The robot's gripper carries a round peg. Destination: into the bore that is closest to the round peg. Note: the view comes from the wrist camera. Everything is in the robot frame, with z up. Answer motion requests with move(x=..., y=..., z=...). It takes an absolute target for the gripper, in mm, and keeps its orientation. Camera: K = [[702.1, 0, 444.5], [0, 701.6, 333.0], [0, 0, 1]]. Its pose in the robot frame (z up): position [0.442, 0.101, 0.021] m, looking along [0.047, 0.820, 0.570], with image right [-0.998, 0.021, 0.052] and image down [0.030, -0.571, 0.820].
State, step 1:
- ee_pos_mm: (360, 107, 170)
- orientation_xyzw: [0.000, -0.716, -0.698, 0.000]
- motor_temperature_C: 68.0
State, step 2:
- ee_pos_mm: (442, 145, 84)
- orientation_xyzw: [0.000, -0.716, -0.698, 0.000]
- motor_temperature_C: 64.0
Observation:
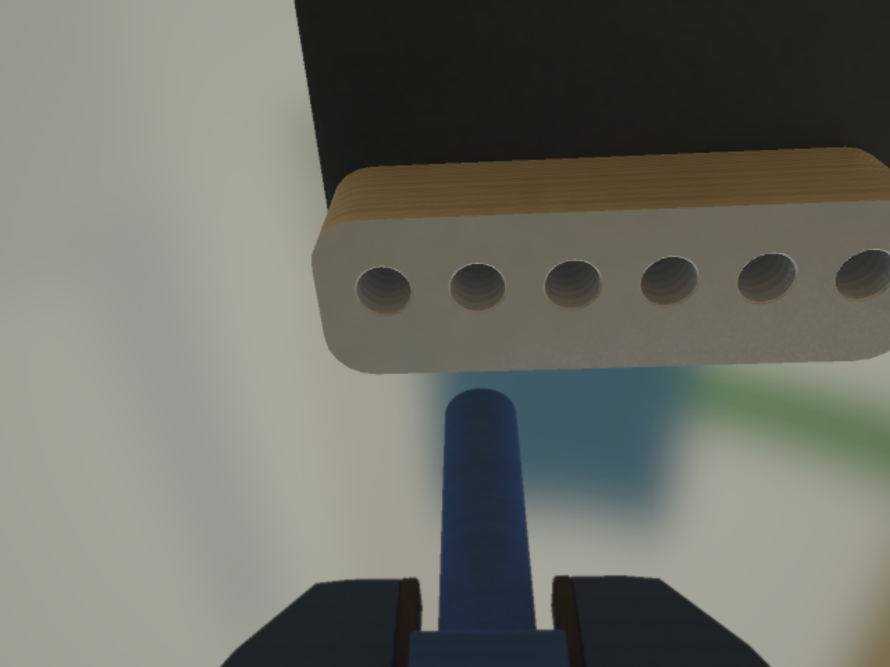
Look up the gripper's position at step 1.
(360, 107, 170)
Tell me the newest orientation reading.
[0.000, -0.716, -0.698, 0.000]
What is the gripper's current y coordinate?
145 mm
